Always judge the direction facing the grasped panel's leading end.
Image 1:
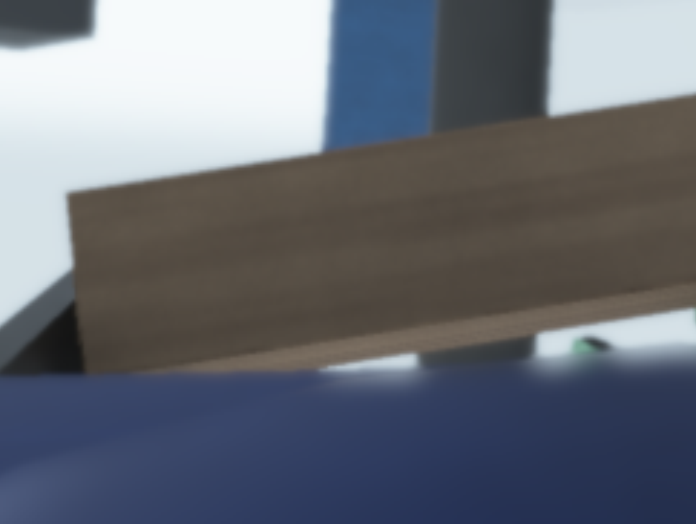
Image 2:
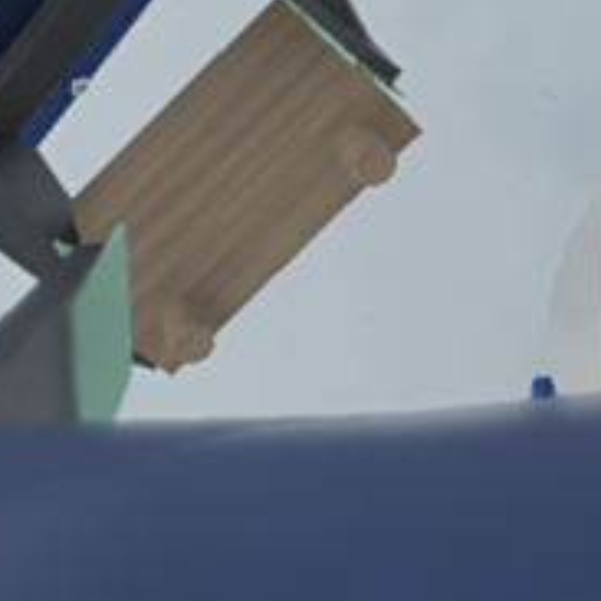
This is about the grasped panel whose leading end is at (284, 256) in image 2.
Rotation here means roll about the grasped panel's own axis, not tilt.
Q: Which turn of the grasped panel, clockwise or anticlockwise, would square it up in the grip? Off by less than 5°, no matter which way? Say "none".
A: anticlockwise
